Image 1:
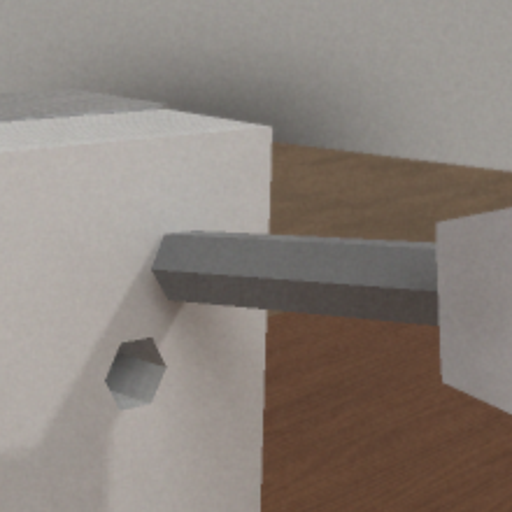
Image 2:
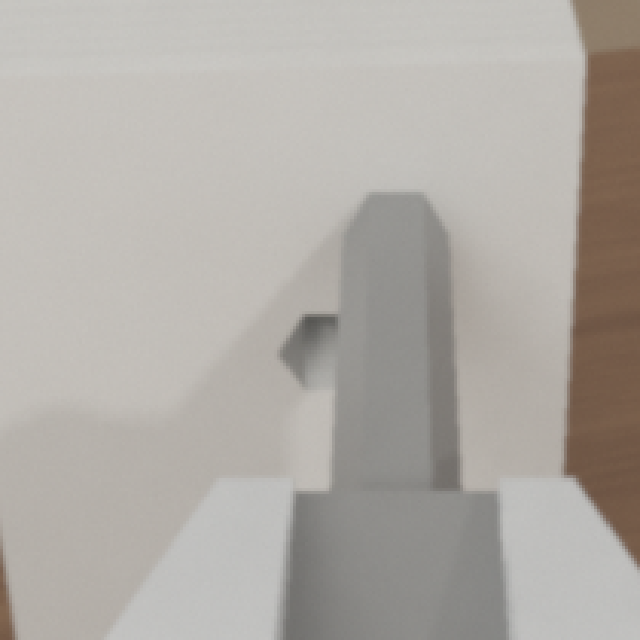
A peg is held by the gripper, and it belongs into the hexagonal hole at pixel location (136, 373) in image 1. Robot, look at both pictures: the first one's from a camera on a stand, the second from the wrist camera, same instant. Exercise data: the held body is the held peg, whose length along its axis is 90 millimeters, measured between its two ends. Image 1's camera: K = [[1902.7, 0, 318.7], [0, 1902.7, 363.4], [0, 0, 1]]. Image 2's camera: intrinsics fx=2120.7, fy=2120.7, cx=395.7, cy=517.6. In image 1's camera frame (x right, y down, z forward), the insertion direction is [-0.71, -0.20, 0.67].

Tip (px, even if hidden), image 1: (178, 265)
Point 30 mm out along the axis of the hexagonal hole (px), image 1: (285, 420)
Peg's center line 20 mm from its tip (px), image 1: (271, 271)
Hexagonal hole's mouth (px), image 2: (331, 352)
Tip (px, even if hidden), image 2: (396, 232)
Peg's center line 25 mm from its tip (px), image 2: (396, 345)
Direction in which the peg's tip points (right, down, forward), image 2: [0.00, -0.53, 0.85]
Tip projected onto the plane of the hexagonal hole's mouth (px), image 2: (395, 228)
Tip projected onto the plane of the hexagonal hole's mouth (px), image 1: (175, 264)
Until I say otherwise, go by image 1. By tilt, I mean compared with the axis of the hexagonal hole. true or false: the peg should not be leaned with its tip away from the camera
true
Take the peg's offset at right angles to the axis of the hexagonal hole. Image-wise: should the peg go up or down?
Down
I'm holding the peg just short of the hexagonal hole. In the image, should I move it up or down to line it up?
down
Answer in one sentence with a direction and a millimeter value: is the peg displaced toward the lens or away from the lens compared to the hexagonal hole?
It is displaced 1.5 mm away from the lens.
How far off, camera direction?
1.5 mm too far from the camera.
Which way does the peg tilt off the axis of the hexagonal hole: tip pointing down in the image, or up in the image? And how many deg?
Down, 6 degrees
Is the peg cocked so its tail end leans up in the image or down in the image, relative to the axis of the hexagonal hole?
Up
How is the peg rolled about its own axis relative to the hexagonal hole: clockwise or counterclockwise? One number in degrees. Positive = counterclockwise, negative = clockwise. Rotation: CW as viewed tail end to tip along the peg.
-1
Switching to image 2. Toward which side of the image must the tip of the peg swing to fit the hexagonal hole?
Left
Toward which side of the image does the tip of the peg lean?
Right
